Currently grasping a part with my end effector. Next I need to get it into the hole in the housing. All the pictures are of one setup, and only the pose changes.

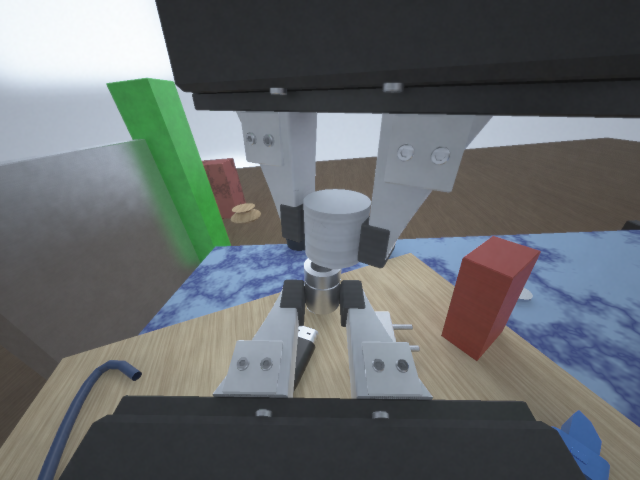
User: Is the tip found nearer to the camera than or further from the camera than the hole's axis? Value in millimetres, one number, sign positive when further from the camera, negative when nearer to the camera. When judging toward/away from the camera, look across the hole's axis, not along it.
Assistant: -4.1

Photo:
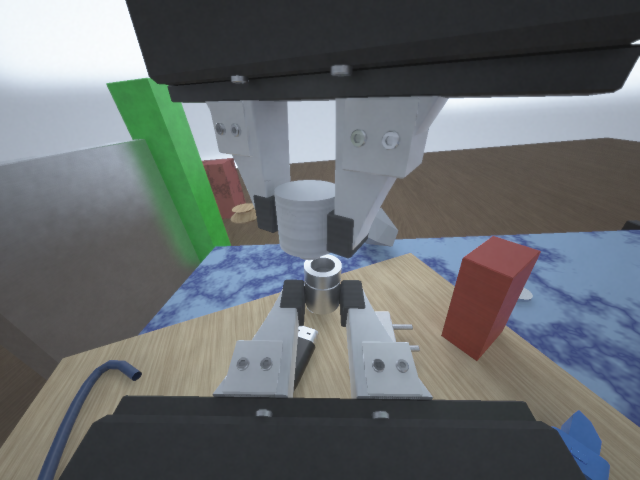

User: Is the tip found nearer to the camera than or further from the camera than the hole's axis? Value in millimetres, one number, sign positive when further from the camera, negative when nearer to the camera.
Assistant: -2.5
